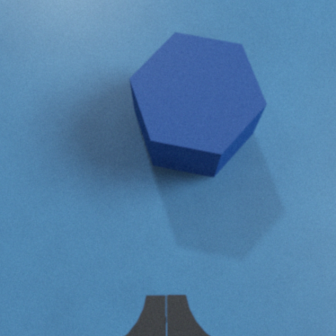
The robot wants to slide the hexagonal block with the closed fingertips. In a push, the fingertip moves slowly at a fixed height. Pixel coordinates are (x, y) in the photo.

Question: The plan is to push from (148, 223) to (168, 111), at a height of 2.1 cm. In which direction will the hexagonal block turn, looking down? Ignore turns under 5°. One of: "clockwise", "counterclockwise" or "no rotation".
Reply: clockwise
